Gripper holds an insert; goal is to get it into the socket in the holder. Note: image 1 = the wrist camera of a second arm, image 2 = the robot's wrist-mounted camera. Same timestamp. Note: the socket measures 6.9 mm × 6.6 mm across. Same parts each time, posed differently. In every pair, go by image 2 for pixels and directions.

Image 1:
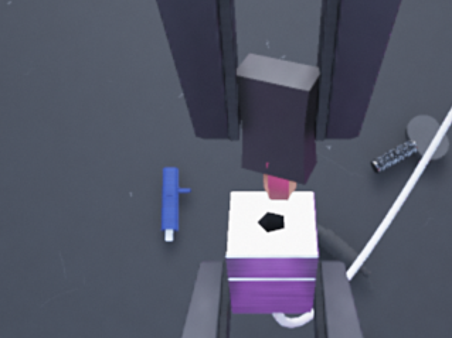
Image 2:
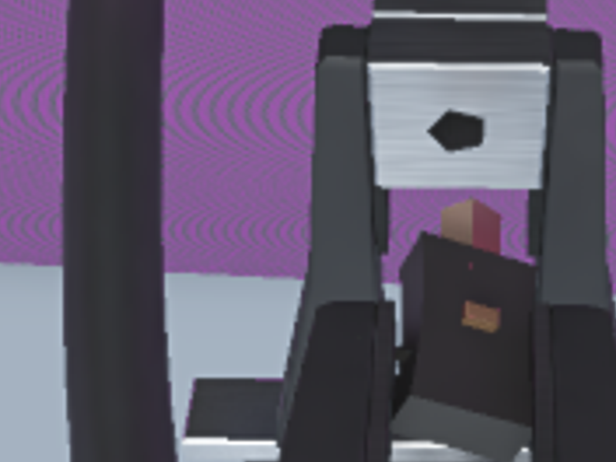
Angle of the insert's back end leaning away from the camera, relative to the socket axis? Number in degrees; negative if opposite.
0
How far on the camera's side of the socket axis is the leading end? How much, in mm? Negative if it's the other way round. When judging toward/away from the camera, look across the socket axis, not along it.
-2
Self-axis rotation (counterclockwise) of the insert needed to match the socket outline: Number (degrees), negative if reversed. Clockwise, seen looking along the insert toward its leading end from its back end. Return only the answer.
23
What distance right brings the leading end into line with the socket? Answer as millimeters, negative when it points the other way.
-2
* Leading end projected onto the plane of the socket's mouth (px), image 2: [471, 143]

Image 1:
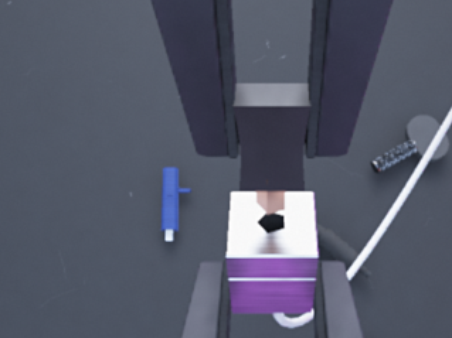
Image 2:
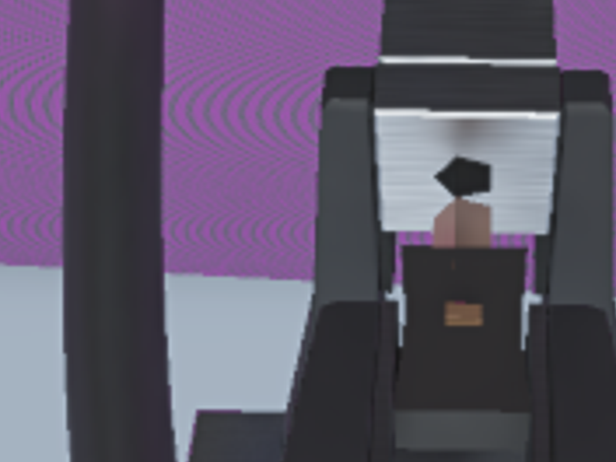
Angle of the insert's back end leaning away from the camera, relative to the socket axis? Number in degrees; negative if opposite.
0
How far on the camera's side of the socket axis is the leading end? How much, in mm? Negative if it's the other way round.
0
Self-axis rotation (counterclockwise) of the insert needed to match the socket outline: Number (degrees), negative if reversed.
0
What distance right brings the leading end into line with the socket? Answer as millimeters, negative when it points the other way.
0
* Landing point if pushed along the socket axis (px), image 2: [465, 177]

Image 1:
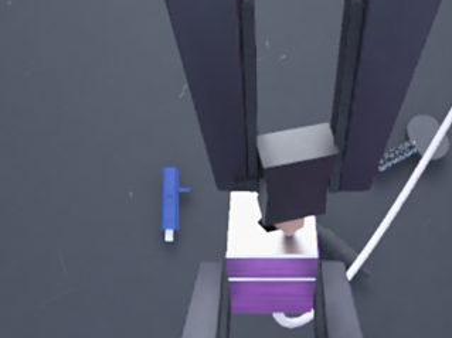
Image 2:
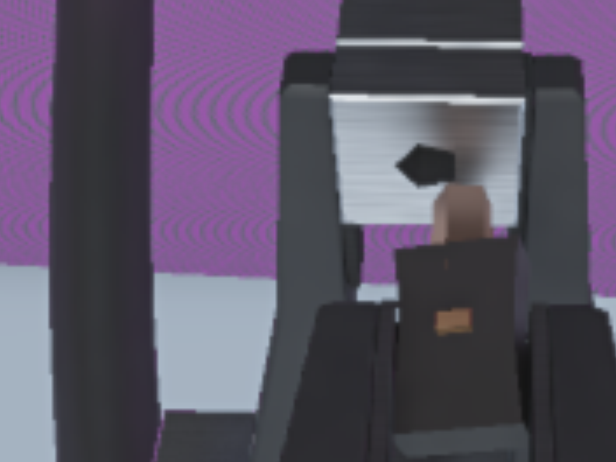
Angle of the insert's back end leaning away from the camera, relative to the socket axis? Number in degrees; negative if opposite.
12
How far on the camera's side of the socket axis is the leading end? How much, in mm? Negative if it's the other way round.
-2
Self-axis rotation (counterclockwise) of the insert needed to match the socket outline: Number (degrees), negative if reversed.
-14
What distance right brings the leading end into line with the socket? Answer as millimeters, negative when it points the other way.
-4
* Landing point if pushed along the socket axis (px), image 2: [463, 182]
